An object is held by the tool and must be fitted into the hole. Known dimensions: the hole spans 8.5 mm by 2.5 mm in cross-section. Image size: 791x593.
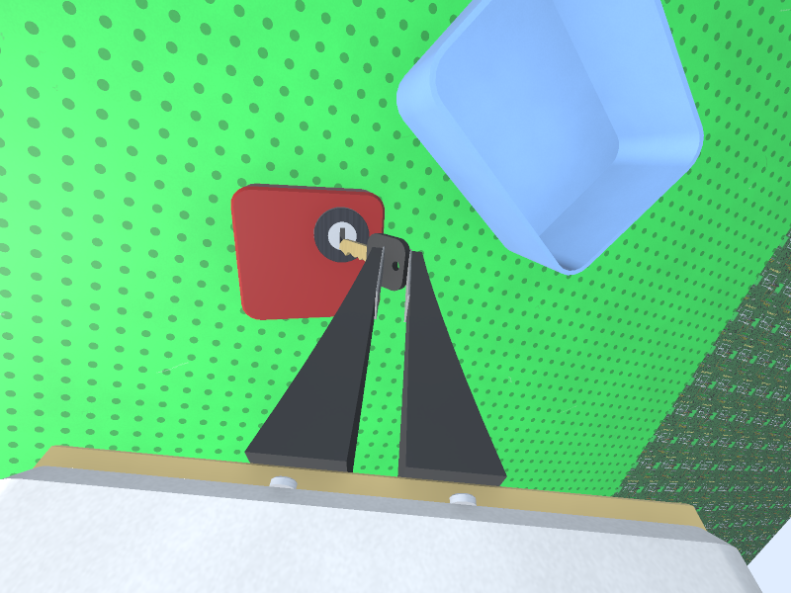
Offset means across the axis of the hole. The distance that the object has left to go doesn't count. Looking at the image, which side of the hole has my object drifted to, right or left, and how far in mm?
Left, 1.5 mm
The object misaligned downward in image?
Yes
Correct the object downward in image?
No
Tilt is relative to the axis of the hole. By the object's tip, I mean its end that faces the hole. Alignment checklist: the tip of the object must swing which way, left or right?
right
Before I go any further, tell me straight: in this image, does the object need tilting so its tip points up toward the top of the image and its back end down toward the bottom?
No
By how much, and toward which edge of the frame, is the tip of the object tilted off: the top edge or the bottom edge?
3.3° toward the top edge
